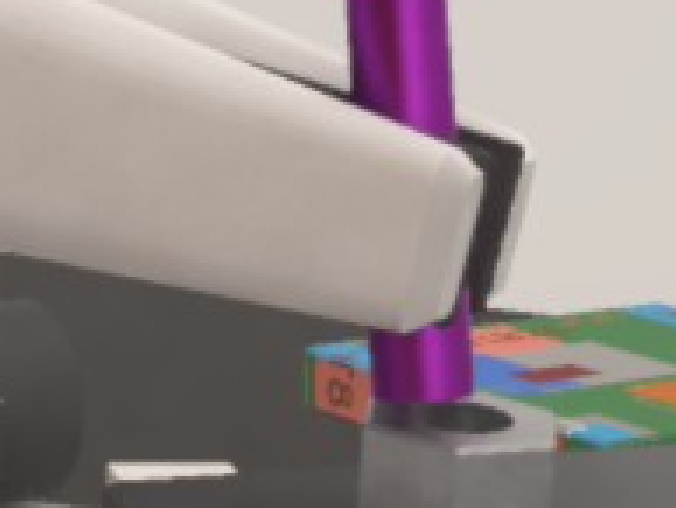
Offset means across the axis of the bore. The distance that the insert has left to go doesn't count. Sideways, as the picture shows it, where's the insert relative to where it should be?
Too far left
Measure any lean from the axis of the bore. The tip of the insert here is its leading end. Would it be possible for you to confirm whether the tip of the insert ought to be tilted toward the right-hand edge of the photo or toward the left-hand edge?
It ought to be tilted toward the left-hand edge.
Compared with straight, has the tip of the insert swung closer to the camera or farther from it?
closer
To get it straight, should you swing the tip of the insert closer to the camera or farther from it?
farther
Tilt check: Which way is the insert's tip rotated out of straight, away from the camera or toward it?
The tip is rotated 10° toward the camera.
